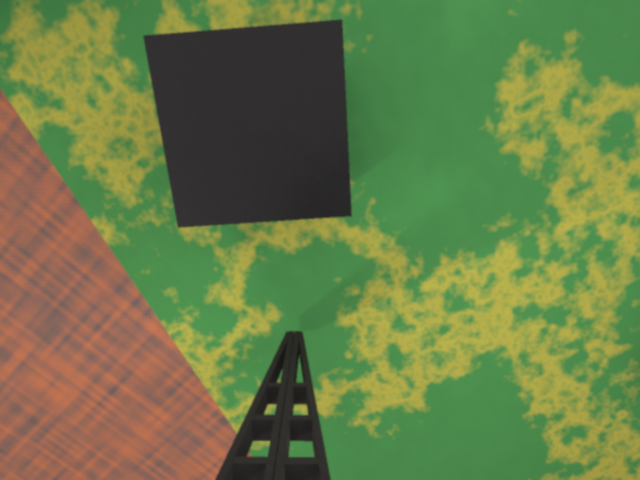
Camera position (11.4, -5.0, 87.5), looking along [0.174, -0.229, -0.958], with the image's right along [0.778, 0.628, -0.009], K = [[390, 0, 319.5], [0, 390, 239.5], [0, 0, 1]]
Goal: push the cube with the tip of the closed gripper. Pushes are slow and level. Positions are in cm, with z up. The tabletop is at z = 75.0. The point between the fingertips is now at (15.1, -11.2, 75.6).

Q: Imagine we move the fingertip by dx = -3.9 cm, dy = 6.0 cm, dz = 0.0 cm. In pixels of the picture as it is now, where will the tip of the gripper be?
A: (315, 124)

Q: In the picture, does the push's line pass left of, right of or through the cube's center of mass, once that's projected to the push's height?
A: Right of it

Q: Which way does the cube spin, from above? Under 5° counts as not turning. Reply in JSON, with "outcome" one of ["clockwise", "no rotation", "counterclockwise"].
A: {"outcome": "counterclockwise"}
